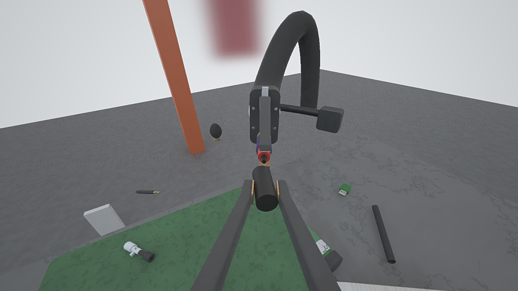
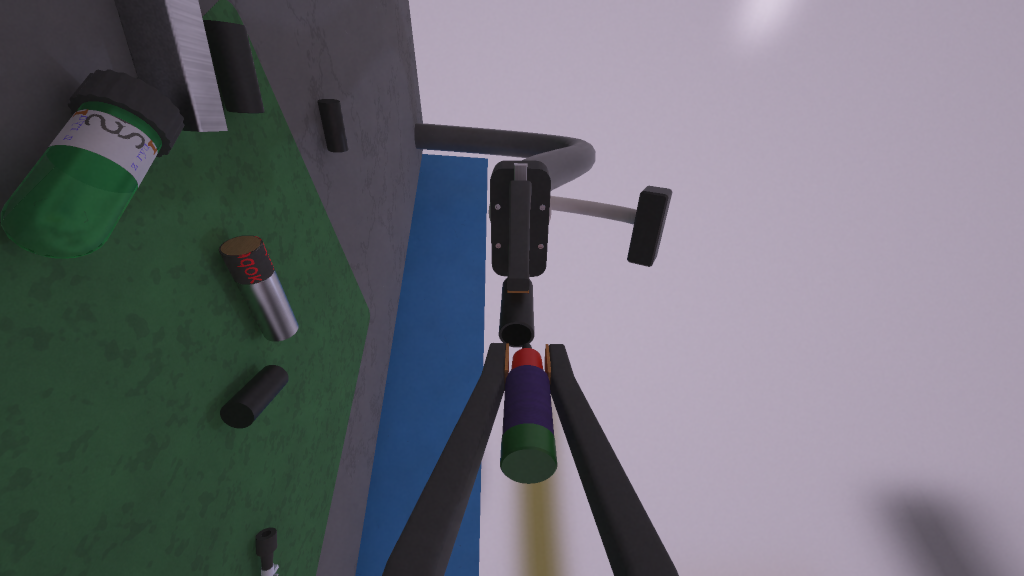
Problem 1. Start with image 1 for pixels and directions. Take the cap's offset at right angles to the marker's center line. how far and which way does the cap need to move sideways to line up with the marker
2.6 mm right

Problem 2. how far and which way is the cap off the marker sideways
2.6 mm left

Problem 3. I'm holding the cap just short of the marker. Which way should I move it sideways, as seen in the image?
Right.

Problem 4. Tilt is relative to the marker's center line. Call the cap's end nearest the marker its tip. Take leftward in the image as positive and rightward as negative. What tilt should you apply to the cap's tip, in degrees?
-7°

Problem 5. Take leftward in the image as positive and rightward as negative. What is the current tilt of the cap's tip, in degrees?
7°

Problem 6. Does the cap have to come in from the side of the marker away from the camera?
Yes

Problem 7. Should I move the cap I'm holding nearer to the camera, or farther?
I should move it nearer.

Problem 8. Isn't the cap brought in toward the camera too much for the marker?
No
